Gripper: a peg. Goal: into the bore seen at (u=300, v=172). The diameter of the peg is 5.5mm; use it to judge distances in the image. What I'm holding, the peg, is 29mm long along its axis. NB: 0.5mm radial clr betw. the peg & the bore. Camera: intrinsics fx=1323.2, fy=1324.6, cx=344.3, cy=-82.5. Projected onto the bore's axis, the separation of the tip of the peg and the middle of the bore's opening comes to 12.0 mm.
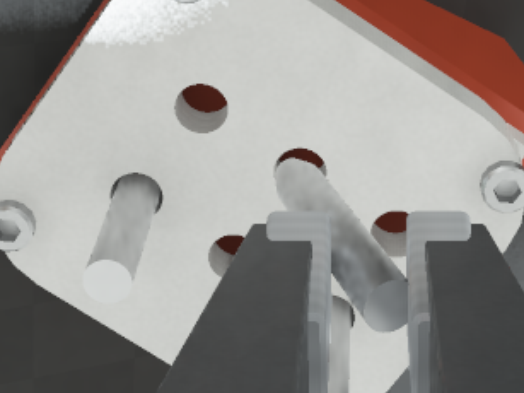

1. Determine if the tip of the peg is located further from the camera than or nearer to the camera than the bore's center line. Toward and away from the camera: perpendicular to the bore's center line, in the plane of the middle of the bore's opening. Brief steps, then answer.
Leading end at [289, 171], bore at [300, 172]
Gap along the axis ≈ 12.0 mm
Pushed straight in, it lands at [295, 125]
Its miss has a component of 45.8 px nearer to the camera
Scale that way ≈ 7.46 px/mm
Offset = 45.8 / 7.46 = 6.1 mm
Answer: Nearer
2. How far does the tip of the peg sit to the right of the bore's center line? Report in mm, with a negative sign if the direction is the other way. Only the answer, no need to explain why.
-1.2
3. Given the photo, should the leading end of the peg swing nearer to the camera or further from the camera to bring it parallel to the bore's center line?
Nearer
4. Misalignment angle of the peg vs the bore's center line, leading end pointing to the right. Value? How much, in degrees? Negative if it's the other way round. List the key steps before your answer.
Leading end at [289, 171]
20 mm back along its center line: [355, 258]
If it were straight, that would be at [278, 266]
The difference has a component of 75.2 px to the right
At about 10.13 px/mm, that's 75.2 / 10.13 = 7.4 mm
Its tail end leans asin(7.4 / 20) = 22° that way, so its leading end points to the left
Answer: -22
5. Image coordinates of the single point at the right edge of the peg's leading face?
[303, 171]
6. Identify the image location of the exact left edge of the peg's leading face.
[275, 172]
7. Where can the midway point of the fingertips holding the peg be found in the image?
[368, 259]
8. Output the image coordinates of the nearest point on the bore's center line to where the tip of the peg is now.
[295, 221]
